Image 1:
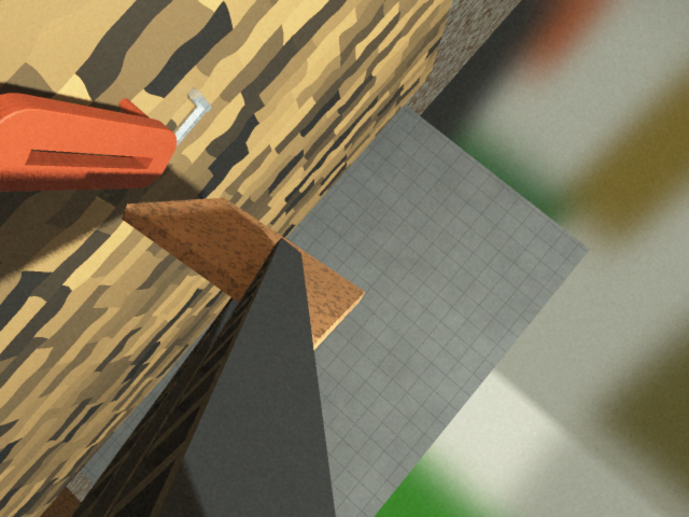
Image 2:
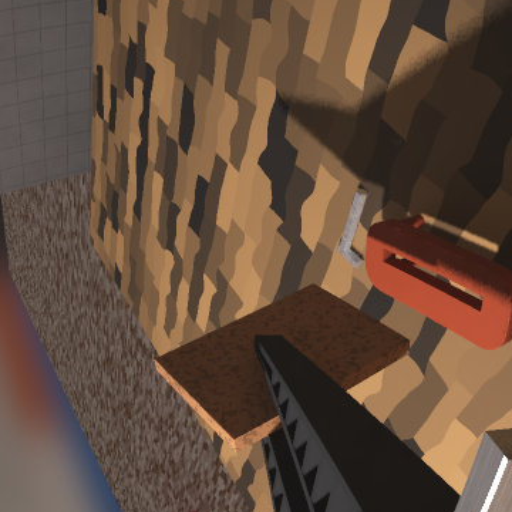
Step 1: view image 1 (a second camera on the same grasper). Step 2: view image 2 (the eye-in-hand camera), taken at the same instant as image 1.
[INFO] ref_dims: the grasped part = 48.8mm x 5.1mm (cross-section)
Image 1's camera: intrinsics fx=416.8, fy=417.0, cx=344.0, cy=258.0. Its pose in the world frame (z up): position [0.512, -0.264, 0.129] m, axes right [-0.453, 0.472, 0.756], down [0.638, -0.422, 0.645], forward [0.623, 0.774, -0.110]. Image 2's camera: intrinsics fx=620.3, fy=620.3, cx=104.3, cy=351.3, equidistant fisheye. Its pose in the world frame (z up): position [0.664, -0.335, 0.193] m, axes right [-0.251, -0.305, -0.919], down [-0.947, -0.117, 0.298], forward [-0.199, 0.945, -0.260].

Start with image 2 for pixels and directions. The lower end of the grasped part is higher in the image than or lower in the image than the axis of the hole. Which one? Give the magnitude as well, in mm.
Lower, 3.6 mm
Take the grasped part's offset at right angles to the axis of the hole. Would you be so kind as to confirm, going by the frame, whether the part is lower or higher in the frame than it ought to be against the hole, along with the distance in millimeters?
Lower, 3.6 mm
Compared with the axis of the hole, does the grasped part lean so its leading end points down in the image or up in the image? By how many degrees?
Up, 6 degrees
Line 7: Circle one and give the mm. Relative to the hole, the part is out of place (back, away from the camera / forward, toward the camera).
Back, away from the camera, 5.8 mm
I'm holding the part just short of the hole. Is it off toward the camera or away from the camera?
It's off away from the camera.
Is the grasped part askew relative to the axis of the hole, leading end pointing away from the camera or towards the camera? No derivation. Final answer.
Towards
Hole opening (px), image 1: (99, 160)
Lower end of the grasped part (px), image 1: (180, 206)
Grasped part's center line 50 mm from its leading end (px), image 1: (299, 287)
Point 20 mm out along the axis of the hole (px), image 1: (139, 197)
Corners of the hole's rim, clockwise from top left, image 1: (31, 149), (153, 157), (147, 169), (24, 165)
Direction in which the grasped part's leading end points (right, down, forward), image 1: [-0.83, -0.54, 0.15]
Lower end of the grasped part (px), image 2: (359, 315)
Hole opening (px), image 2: (429, 277)
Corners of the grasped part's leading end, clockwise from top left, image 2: (313, 283), (410, 339), (409, 352), (314, 294)
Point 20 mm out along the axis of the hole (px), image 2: (392, 291)
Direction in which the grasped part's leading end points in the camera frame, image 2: [0.89, -0.41, 0.19]
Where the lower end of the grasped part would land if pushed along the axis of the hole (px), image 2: (423, 291)
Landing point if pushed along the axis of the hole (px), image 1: (112, 146)
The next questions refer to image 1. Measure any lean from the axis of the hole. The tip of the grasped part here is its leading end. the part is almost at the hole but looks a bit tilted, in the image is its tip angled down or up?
its tip is angled down.
